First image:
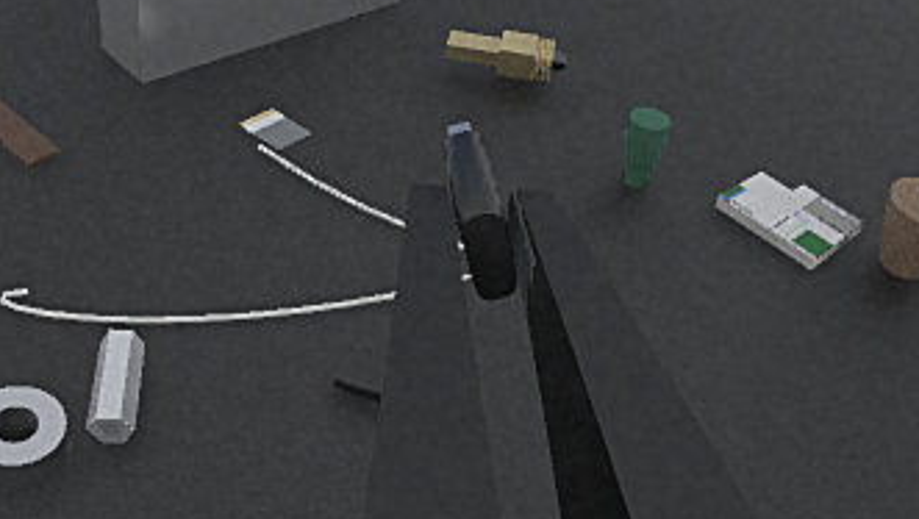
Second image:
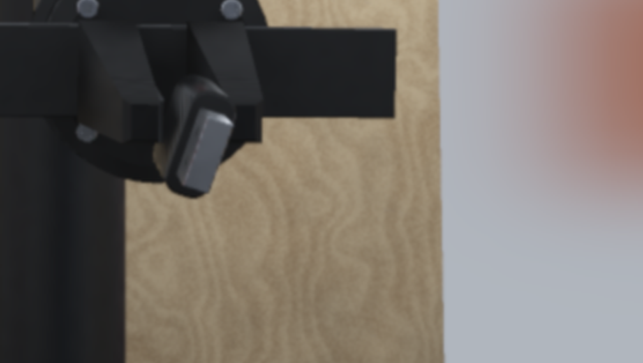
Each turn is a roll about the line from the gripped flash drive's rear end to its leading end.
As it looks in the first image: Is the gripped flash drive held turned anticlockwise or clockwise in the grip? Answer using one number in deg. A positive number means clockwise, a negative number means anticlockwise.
-19
